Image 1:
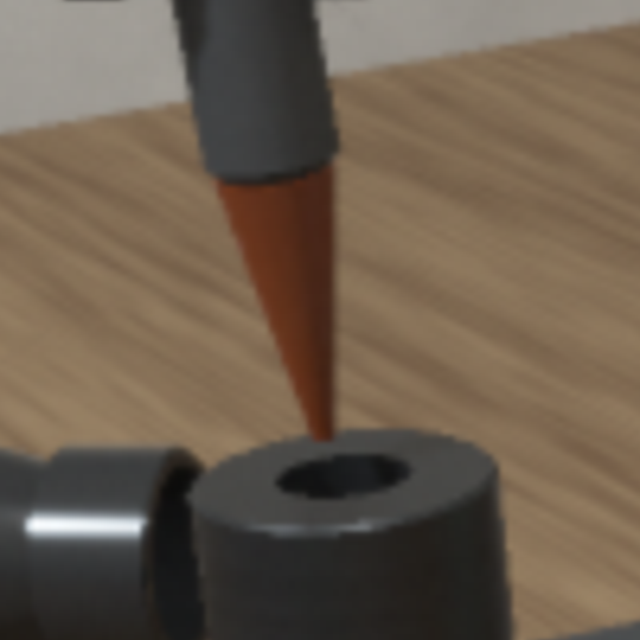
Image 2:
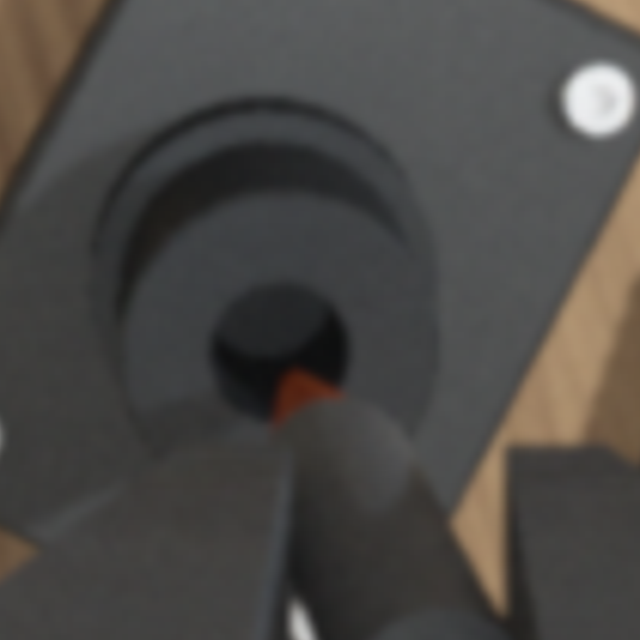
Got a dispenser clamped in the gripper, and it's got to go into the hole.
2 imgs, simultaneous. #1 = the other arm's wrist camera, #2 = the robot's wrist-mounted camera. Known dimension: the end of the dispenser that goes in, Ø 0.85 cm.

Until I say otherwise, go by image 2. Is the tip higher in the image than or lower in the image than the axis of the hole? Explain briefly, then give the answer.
Tip at (295, 385), hole at (279, 352)
Gap along the axis ≈ 2.3 mm
Pushed straight in, it lands at (293, 376)
Its miss has a component of 23.7 px down in the image
Scale that way ≈ 15.0 px/mm
Offset = 23.7 / 15.0 = 1.6 mm
=> lower

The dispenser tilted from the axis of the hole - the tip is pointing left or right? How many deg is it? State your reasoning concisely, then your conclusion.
Tip at (295, 385)
30 mm back along its center line: (359, 527)
If it were straight, that would be at (324, 514)
The difference has a component of 34.8 px right
At about 17.51 px/mm, that's 34.8 / 17.51 = 2.0 mm
Its tail end leans asin(2.0 / 30) = 4° that way, so its tip points left
=> 4° left

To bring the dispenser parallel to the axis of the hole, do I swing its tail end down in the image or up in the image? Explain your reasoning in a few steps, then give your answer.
Tip at (295, 385)
30 mm back along its center line: (359, 527)
If it were straight, that would be at (324, 514)
The difference has a component of 13.9 px down in the image
At about 17.61 px/mm, that's 13.9 / 17.61 = 0.8 mm
Its tail end leans asin(0.8 / 30) = 2° that way, so its tip points up in the image
=> up

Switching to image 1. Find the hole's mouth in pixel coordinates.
(344, 475)

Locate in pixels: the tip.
(324, 438)

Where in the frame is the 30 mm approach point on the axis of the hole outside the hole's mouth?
(296, 48)

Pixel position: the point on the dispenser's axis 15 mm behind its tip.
(285, 229)

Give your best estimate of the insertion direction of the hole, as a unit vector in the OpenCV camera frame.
[0.05, 0.91, 0.42]

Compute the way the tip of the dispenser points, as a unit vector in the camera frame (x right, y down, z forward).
[0.12, 0.90, 0.41]

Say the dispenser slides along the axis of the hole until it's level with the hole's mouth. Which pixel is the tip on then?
(328, 470)
